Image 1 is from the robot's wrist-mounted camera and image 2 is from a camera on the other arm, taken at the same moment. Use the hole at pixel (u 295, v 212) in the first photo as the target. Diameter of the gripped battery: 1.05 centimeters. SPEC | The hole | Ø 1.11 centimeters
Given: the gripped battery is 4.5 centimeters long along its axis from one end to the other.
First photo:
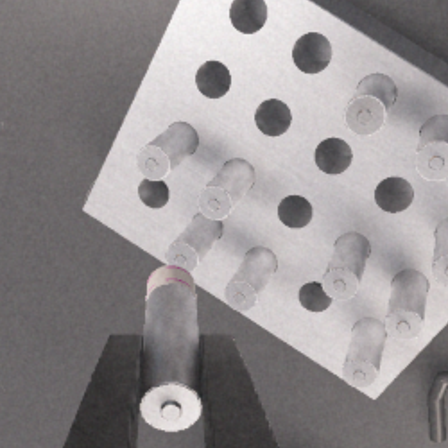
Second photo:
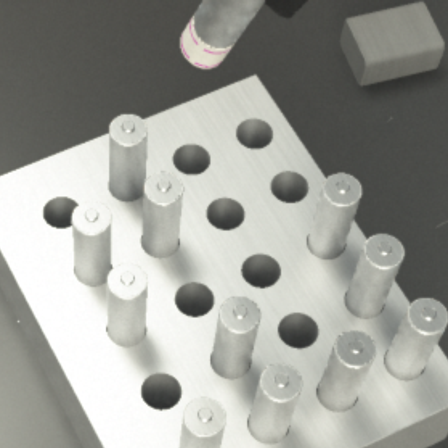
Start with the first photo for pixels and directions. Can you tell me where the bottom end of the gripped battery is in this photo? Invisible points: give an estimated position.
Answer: (171, 285)

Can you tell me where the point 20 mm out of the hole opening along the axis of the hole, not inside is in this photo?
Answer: (281, 236)

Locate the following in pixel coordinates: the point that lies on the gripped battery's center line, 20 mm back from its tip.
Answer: (171, 333)

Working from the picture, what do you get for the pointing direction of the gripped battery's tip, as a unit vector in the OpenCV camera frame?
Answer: [0.01, -0.50, 0.86]

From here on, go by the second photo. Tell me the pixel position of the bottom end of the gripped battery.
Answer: (202, 47)

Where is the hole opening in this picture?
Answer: (194, 299)

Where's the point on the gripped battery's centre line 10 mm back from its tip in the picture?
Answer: (218, 23)

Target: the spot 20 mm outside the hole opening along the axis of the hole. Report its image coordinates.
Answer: (199, 260)

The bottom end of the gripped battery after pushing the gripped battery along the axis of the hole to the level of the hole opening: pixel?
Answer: (182, 249)

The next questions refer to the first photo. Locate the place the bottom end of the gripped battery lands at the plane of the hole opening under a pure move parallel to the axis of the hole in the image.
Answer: (259, 172)

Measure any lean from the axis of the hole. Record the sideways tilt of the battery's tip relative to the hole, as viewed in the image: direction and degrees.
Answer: Left, 20°

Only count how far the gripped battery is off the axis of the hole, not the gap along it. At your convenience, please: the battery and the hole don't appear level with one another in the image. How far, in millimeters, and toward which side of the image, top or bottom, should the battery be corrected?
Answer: Toward the bottom, 11.2 mm

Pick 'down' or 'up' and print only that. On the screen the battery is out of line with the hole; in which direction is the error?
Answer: up

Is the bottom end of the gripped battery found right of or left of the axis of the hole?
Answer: left

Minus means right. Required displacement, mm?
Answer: -12.2 mm

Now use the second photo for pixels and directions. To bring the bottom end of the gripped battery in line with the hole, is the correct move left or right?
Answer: right

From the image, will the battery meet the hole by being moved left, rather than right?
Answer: No
